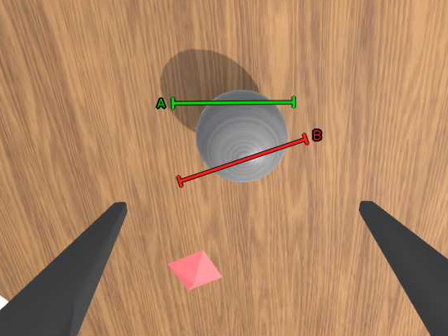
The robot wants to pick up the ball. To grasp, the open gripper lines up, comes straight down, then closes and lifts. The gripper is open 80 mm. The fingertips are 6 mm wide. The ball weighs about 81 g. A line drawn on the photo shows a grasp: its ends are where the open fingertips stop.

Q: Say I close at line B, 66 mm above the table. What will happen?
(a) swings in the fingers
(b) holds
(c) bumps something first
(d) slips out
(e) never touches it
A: e
